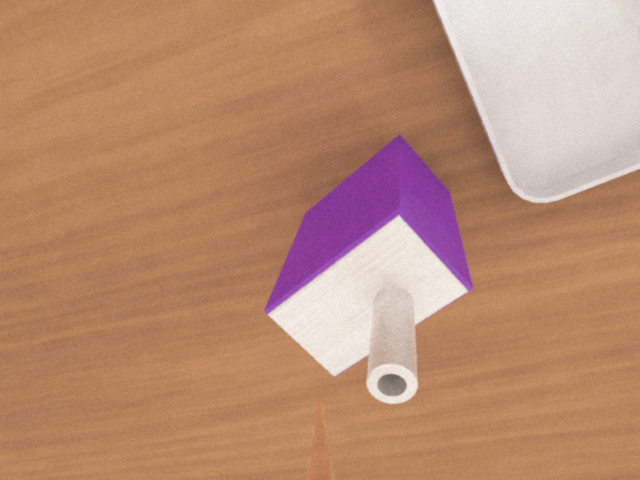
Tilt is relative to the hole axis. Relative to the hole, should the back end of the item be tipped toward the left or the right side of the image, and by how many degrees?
Toward the left side, 7 degrees
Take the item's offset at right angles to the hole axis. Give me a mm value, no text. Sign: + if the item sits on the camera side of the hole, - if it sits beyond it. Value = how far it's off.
-8.3
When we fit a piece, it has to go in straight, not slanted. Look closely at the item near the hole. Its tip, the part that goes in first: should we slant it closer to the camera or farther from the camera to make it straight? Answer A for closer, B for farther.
A
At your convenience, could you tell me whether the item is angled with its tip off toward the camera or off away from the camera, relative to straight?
Away
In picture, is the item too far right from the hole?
No
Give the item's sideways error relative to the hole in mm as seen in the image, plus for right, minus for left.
-20.8 mm
